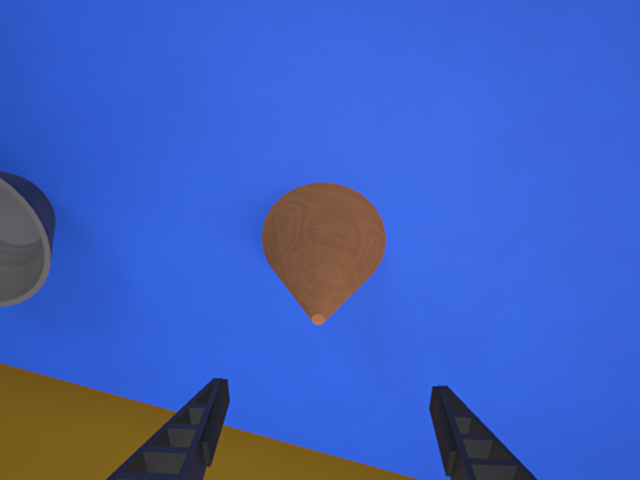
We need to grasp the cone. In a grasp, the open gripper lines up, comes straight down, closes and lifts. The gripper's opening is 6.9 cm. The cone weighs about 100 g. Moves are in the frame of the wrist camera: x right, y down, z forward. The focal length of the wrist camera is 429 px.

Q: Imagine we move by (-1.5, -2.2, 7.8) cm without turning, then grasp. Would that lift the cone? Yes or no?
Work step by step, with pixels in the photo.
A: Open fingertips: (232, 295) and (363, 299)
Their height above the table: 6.7 cm
Way in: clear.
The fingers overlap it by 2.0 cm from their tips.
Width at the pads: 2.3 cm
Once gripped, the pads press on it about 25° from head-on.
Weight: about 100 g
Center of mass: (322, 258), 0.1 cm horizontally from the middle of where it's gripped
The pads can hold that.
Answer: Yes

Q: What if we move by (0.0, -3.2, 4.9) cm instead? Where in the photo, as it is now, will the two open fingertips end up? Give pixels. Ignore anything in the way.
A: (251, 282) and (402, 286)

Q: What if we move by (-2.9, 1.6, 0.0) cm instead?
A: (144, 435) and (344, 443)

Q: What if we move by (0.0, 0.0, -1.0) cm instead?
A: (222, 400) and (438, 408)

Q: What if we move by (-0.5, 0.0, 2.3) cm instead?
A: (227, 370) and (401, 375)

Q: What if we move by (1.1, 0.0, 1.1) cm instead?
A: (263, 379) and (451, 385)

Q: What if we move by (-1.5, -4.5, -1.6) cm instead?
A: (170, 263) and (395, 269)

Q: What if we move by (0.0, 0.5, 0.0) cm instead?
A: (229, 405) and (430, 412)
